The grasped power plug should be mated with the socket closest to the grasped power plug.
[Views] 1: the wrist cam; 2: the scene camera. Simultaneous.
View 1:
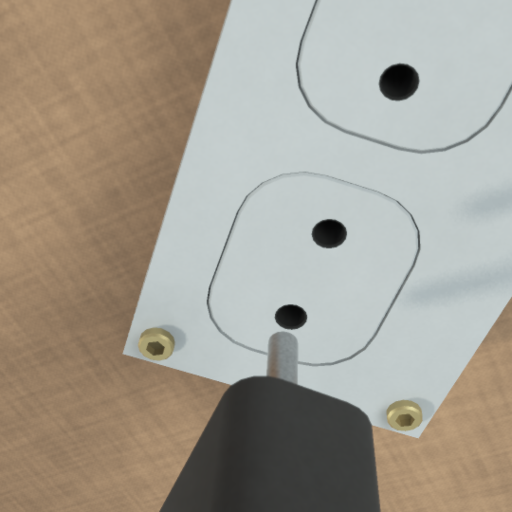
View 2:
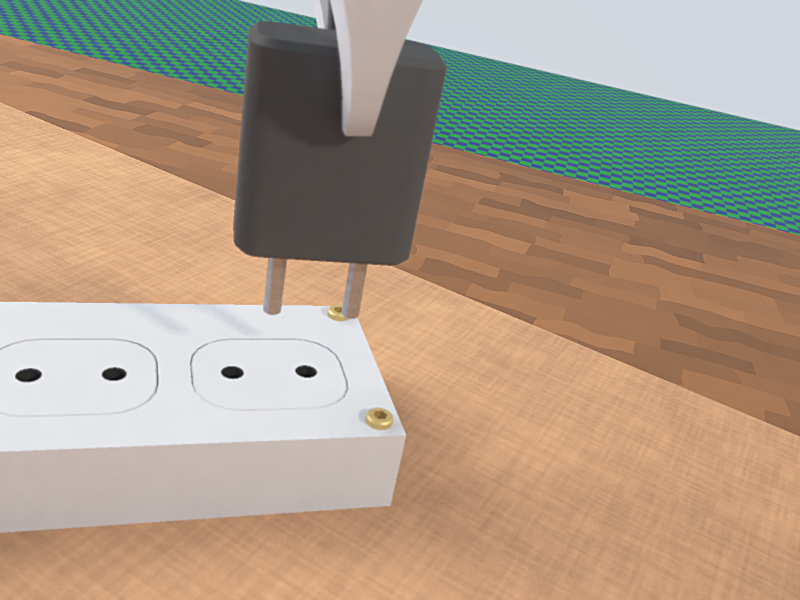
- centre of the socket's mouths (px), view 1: (309, 277)
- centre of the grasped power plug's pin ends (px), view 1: (258, 383)
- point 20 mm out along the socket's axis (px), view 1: (310, 354)
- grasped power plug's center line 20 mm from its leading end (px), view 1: (251, 489)
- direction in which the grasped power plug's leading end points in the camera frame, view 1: [0.09, -0.54, 0.84]
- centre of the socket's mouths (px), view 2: (269, 371)
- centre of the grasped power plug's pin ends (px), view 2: (311, 313)
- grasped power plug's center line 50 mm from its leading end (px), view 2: (339, 112)
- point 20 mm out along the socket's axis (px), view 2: (277, 305)
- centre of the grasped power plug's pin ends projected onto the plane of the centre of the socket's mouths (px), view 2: (301, 384)
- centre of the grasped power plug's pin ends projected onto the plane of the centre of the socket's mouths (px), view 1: (264, 299)
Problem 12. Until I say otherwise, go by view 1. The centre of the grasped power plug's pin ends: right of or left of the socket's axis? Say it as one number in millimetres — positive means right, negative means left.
-7.8
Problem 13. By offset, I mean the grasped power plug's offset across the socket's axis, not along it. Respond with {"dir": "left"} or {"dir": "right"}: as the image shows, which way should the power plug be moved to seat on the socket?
{"dir": "right"}
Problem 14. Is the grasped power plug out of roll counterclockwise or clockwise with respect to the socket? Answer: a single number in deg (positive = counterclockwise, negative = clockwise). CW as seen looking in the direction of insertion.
-4.2
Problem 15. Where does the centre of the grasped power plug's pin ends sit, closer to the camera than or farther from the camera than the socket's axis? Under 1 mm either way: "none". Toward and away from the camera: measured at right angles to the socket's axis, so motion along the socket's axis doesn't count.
farther
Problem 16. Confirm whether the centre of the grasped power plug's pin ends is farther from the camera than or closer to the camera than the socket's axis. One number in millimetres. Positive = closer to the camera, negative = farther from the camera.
-5.2
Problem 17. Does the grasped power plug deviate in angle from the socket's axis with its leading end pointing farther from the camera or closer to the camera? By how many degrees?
0.0°
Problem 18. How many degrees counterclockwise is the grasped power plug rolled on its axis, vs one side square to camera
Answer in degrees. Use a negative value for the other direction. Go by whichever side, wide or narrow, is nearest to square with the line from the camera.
-19.6
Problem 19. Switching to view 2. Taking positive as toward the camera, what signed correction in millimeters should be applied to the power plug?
-4.1 mm
